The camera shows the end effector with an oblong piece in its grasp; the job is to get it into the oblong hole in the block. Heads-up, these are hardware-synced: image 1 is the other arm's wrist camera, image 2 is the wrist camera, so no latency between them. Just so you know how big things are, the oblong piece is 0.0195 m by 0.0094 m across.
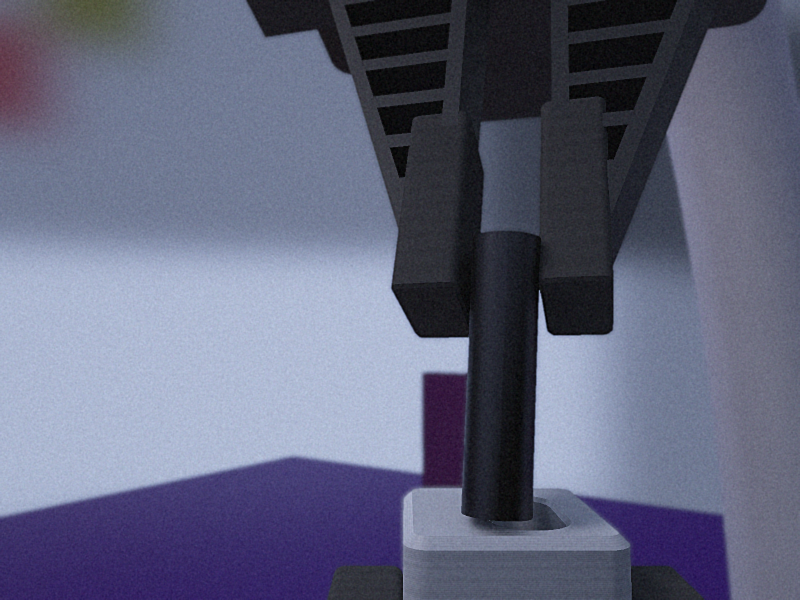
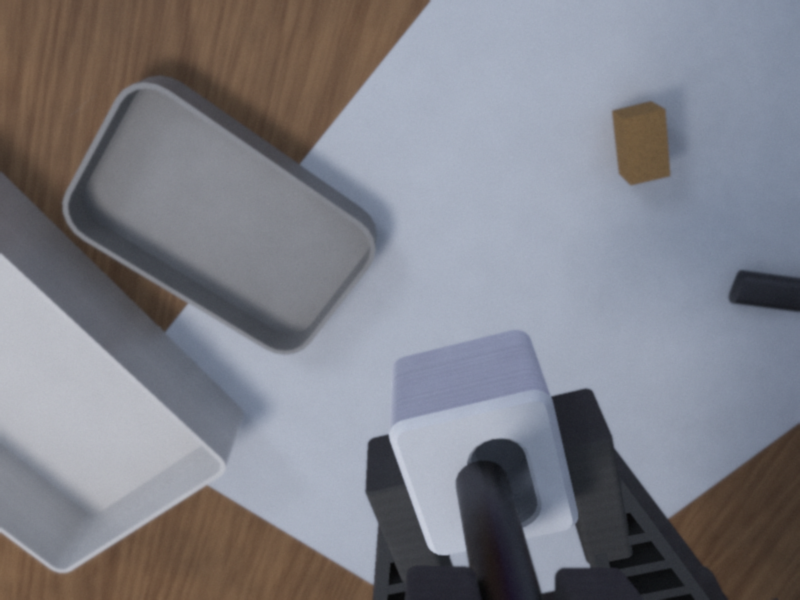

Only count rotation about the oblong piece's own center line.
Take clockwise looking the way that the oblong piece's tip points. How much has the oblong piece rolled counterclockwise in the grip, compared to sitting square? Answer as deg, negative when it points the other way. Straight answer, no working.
9.8
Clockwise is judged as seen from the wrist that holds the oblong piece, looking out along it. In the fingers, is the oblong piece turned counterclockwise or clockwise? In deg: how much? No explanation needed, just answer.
9.8 deg counterclockwise
